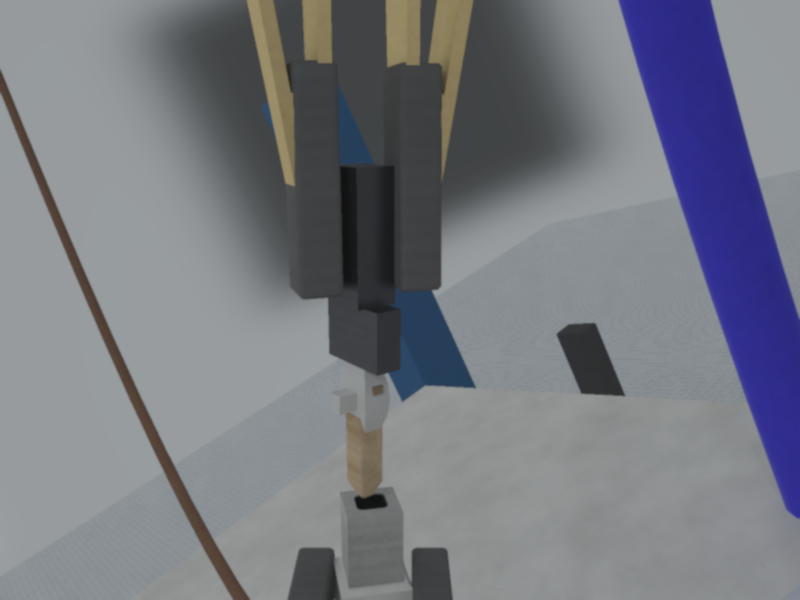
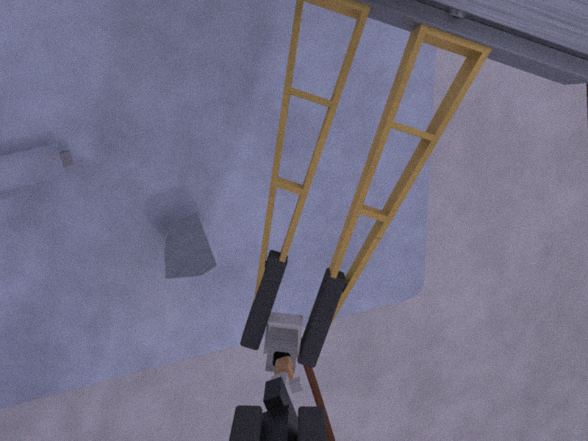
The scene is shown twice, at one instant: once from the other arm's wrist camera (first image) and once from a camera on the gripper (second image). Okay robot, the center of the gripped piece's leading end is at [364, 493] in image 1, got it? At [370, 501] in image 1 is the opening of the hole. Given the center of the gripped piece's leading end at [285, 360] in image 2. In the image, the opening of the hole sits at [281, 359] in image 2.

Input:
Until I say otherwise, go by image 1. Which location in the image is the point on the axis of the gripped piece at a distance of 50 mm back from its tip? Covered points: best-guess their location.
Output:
[362, 211]
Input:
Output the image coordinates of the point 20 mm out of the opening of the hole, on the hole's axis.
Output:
[368, 395]
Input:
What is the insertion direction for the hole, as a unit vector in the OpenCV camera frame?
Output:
[0.01, 0.98, 0.21]
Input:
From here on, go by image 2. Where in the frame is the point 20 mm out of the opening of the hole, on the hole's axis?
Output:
[278, 392]
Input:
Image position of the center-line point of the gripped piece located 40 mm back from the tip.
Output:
[279, 432]
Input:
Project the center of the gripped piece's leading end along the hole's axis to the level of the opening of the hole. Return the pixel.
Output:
[285, 357]
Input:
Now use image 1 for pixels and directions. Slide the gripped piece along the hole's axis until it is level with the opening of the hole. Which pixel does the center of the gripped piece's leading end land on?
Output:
[365, 504]
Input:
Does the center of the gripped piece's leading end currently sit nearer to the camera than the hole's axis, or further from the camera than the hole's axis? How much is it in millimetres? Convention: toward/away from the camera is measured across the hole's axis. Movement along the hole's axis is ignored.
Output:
Nearer, 1.2 mm
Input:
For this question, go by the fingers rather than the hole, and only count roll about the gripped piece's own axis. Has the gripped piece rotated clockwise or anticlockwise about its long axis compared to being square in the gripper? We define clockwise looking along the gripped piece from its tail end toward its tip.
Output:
Anticlockwise
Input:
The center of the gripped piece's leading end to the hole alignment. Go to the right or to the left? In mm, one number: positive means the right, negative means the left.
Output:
1.0
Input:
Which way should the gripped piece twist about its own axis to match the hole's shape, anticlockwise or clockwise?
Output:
Clockwise
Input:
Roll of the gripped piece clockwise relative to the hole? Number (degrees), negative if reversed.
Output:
-26
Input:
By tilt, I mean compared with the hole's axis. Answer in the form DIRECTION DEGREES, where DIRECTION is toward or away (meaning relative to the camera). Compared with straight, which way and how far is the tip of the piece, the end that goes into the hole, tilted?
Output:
away 2
